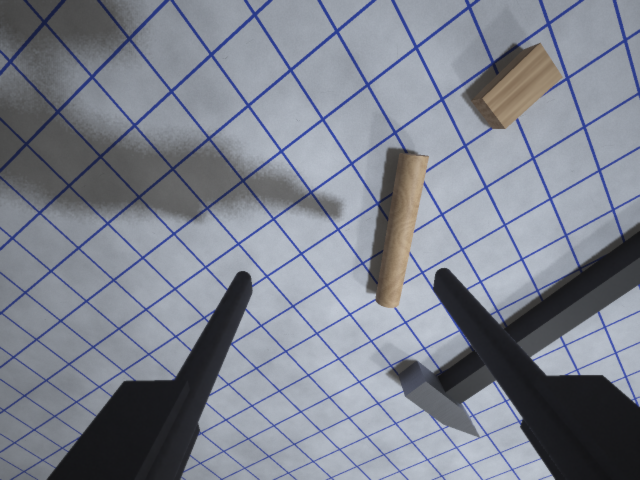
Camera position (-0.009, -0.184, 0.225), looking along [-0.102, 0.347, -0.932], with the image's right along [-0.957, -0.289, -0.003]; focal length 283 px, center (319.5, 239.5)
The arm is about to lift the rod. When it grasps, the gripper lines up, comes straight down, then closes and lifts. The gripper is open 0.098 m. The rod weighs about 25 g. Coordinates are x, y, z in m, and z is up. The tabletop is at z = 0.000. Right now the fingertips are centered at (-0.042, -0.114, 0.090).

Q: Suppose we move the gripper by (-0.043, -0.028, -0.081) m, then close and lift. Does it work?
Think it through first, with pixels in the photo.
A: Open fingertips: (336, 215) and (460, 213)
Their height above the table: 0.008 m
Way in: clear.
The fingers overlap it by 0.012 m from their tips.
Width at the pads: 0.020 m
Once gripped, the pads press on it head-on.
Weight: about 25 g
Center of mass: (399, 235), 0.017 m horizontally from the middle of where it's gripped
The pads can hold that.
Answer: Yes

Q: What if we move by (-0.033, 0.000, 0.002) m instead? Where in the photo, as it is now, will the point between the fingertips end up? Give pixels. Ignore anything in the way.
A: (401, 300)

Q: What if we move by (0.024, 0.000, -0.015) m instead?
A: (300, 258)
